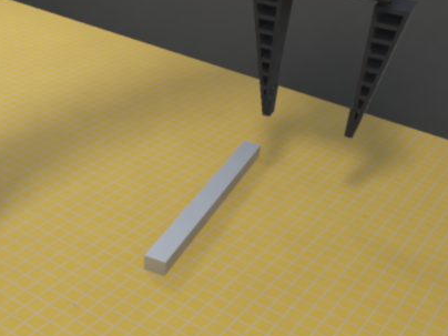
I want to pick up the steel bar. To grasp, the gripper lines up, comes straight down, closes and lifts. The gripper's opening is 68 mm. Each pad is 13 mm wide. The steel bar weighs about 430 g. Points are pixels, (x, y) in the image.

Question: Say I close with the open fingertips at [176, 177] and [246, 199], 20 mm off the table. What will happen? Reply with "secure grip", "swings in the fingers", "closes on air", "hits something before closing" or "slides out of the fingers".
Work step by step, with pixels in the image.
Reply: Way in: clear.
Between the pads: nothing. They close 7 mm short of it.
Answer: closes on air
